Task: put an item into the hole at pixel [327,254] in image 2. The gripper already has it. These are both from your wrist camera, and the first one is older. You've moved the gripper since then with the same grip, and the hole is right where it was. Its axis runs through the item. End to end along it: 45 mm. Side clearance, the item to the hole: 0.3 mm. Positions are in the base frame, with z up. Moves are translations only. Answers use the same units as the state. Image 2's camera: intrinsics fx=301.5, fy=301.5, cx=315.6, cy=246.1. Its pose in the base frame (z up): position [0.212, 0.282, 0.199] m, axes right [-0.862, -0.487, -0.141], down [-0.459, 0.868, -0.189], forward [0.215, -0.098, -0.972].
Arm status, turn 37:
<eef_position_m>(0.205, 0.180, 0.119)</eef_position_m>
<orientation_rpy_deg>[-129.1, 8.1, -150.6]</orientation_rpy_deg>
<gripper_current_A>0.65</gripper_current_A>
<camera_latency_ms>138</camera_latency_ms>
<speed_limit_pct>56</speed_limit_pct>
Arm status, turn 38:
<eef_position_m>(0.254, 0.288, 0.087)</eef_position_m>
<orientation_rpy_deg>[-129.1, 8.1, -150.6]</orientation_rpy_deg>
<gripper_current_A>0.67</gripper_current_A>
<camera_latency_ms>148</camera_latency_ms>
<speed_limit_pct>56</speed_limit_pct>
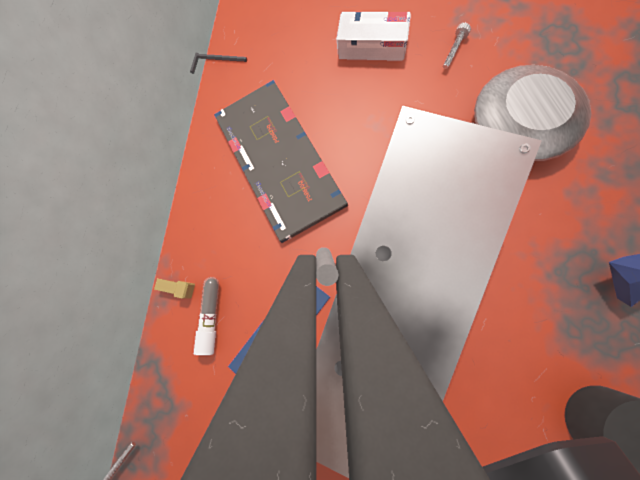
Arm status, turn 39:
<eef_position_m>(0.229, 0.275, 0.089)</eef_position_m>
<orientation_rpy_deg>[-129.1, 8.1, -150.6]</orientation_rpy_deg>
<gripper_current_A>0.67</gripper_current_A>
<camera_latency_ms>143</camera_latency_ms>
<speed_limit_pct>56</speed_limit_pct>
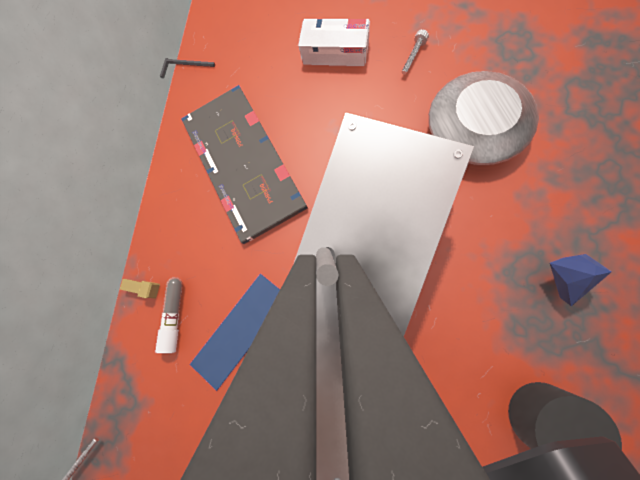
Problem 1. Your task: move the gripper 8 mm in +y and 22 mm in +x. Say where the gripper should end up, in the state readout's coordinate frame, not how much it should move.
(0.251, 0.283, 0.089)
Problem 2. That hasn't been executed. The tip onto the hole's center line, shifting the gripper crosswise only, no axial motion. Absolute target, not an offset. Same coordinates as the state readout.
(0.229, 0.275, 0.089)
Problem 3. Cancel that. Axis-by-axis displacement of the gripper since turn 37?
(0.024, 0.095, -0.030)
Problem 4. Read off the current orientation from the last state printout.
[-129.1, 8.1, -150.6]
